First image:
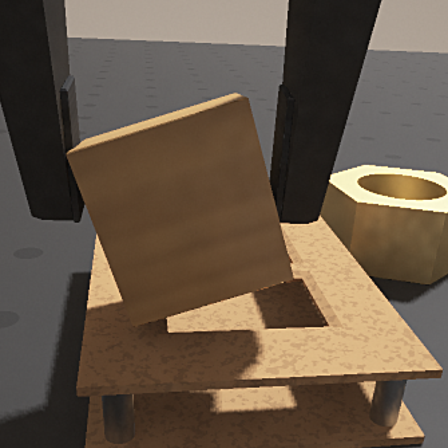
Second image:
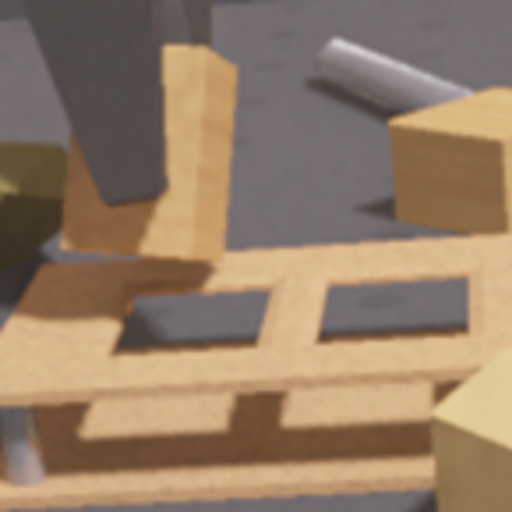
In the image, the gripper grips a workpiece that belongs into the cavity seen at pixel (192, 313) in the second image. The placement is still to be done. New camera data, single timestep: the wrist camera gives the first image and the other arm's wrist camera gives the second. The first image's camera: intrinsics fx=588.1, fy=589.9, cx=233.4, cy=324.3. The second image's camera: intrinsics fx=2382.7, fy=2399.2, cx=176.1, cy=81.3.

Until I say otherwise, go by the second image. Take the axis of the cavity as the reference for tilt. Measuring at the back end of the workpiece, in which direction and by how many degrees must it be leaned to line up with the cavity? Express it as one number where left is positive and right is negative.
+10°
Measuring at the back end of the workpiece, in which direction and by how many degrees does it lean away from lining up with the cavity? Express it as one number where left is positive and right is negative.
-10°
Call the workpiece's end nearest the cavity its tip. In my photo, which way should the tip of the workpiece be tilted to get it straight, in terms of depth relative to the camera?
Away from the camera
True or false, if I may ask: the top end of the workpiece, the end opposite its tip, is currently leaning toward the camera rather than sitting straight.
False
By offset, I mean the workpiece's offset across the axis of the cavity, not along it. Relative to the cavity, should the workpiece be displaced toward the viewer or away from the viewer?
Toward the viewer
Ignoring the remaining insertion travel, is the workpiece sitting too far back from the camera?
Yes.
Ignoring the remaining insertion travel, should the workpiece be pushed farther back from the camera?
No.
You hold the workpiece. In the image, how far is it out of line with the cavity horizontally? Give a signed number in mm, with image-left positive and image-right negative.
+5.8 mm
